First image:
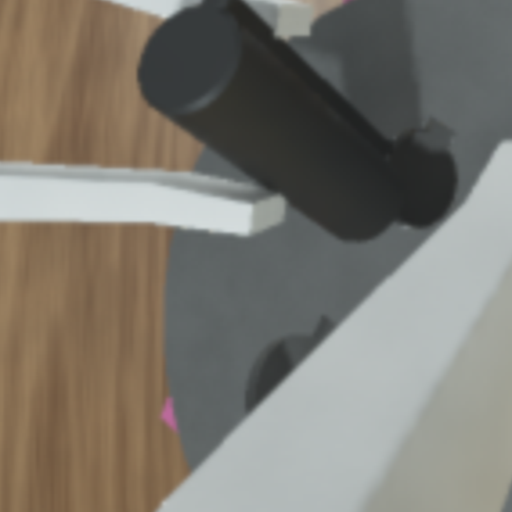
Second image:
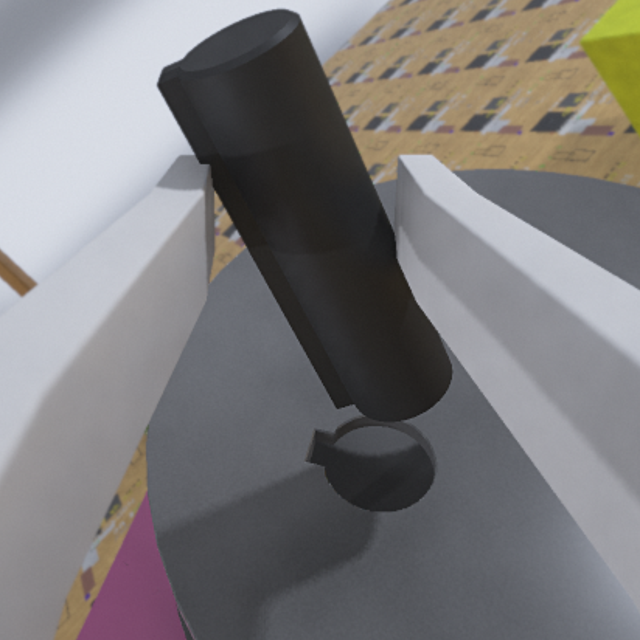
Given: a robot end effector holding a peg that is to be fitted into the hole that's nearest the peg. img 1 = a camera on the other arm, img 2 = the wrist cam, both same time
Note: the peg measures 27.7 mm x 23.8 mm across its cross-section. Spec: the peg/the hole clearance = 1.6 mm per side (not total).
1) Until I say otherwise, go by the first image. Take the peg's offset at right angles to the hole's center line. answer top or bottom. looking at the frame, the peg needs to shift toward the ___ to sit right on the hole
top
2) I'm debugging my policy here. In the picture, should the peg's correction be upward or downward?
Upward
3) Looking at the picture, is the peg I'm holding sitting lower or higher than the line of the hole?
lower
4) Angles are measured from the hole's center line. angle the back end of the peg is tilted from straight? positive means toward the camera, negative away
+11°
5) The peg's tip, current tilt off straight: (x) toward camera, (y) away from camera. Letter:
y
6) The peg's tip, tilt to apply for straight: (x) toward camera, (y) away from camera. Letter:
x
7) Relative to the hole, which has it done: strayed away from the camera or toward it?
toward
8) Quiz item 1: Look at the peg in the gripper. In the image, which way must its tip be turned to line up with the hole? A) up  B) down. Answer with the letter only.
A
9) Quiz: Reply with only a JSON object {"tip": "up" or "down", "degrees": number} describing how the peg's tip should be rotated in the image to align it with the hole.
{"tip": "up", "degrees": 18}
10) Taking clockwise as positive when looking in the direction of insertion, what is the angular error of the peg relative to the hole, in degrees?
-17°
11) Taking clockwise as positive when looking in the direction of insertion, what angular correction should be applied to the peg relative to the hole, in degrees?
17°
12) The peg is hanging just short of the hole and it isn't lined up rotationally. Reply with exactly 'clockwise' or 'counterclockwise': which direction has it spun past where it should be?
counterclockwise
